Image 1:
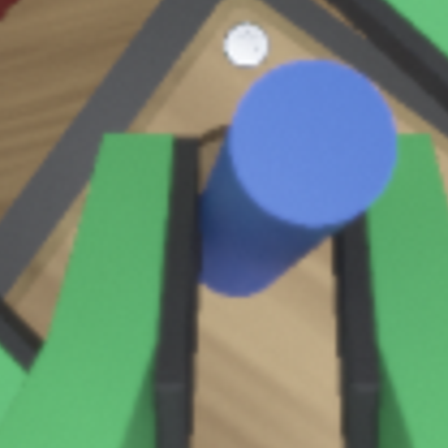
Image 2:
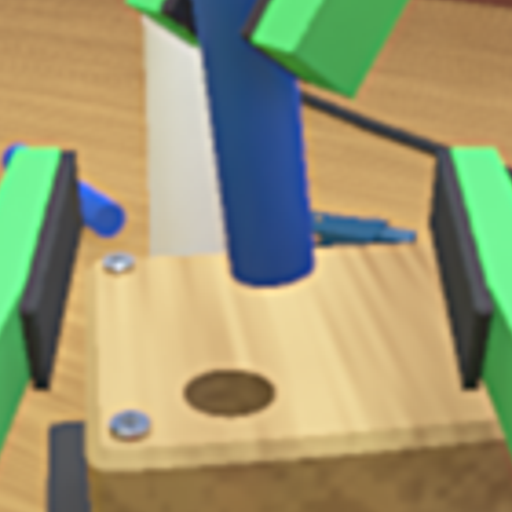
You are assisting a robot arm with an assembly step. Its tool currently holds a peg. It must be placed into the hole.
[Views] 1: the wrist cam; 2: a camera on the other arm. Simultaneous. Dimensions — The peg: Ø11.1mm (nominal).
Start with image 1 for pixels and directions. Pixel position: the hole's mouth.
(232, 177)
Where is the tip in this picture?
(236, 245)
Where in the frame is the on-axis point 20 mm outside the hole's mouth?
(236, 171)
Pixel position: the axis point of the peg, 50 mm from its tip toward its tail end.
(286, 178)
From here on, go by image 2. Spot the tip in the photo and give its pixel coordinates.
(272, 267)
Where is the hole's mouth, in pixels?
(229, 392)
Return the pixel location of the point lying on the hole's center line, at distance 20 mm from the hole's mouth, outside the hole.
(229, 250)
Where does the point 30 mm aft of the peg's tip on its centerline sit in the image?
(246, 39)
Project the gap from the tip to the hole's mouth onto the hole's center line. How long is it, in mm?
15.2 mm
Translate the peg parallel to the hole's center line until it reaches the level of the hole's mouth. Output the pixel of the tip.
(271, 371)
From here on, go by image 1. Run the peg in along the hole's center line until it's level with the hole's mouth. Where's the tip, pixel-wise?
(233, 243)
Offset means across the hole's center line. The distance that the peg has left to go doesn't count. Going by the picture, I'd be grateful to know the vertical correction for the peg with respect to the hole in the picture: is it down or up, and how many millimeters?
Up, 7.6 mm
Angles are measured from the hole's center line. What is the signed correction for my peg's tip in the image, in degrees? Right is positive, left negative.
3°
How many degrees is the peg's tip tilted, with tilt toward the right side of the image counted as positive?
-3°
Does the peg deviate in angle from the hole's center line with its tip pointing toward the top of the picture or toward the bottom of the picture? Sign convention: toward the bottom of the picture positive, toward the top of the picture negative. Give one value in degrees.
+6
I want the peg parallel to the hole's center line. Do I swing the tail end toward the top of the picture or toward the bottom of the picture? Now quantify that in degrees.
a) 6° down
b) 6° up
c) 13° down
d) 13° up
a
